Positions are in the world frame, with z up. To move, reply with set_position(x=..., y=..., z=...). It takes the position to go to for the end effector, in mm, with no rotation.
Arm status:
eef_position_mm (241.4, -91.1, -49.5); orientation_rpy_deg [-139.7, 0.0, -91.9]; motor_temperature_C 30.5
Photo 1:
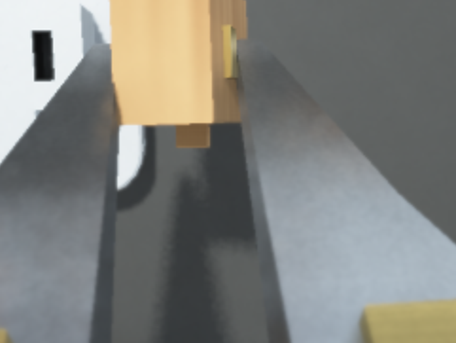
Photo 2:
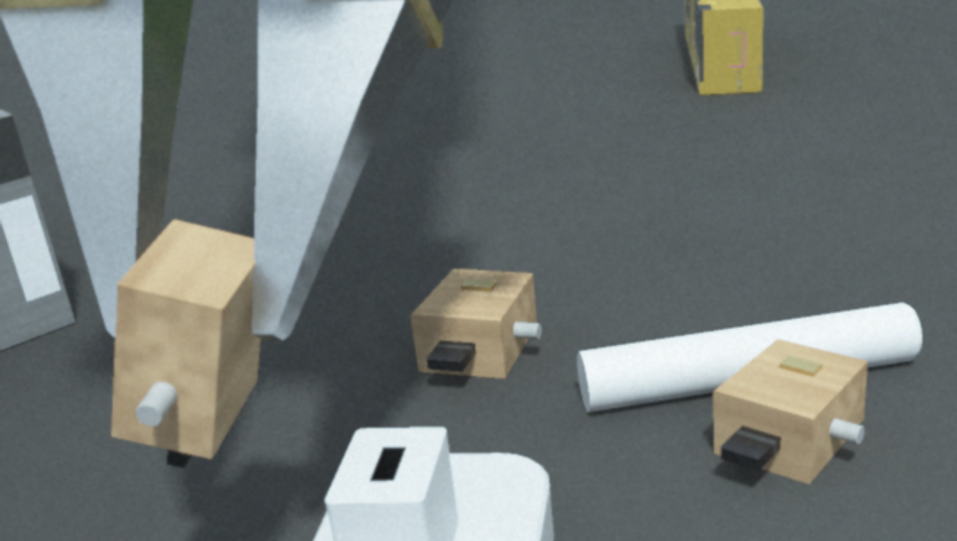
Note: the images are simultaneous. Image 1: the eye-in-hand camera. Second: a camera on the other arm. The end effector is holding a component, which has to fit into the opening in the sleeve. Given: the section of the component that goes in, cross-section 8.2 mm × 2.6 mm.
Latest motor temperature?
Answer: 30.5 C
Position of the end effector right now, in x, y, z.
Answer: (241.4, -91.1, -49.5)
